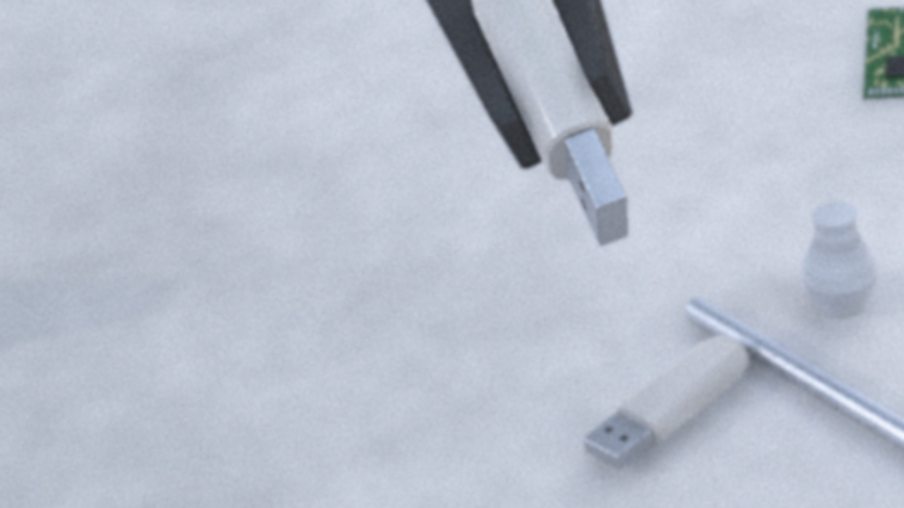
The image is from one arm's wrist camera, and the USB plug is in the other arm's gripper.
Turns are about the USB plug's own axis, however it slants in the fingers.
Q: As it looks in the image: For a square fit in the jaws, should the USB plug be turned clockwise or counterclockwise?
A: counterclockwise
